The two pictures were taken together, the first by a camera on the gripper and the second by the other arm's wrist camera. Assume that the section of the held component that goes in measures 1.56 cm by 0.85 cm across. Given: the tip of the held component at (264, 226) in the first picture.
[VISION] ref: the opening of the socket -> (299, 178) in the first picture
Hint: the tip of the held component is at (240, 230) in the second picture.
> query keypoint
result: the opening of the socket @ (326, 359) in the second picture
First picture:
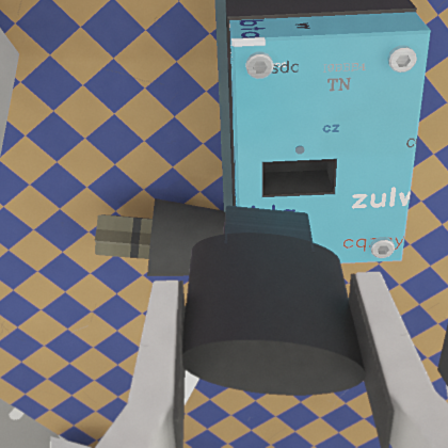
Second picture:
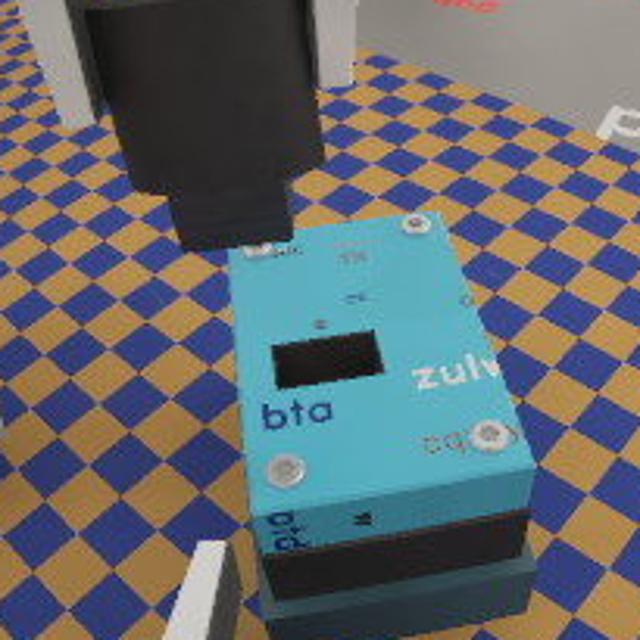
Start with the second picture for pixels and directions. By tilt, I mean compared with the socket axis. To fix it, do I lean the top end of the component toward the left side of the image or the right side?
Right side

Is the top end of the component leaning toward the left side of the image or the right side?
Left side

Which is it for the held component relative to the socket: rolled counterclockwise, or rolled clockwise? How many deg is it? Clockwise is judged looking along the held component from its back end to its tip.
7° clockwise

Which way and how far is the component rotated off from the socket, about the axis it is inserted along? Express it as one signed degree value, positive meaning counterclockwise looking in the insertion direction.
-7°

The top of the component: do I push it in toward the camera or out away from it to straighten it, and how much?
In toward the camera, 4 degrees

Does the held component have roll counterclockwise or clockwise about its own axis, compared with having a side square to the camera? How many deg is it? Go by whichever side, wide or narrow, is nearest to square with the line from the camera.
12° clockwise

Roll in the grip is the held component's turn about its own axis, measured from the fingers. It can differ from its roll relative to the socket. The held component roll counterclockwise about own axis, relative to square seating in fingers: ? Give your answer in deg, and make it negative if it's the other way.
-7

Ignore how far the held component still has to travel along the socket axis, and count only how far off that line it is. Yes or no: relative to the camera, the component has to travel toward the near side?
Yes

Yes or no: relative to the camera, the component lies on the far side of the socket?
Yes

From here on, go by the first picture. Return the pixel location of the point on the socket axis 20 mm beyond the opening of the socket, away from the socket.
(311, 234)

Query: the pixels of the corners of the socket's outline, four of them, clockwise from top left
(263, 163), (335, 160), (333, 193), (263, 196)

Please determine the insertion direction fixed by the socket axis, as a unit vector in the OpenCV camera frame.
[-0.01, -0.49, 0.87]

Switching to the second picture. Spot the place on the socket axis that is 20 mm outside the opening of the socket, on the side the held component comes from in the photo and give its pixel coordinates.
(315, 261)

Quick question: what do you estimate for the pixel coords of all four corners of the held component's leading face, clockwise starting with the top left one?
(193, 221), (293, 209), (291, 241), (185, 254)

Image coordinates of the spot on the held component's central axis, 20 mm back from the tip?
(211, 103)

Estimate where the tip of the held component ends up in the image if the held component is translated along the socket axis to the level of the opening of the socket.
(262, 345)

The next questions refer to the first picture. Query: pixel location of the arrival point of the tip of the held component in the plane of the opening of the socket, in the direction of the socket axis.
(255, 161)
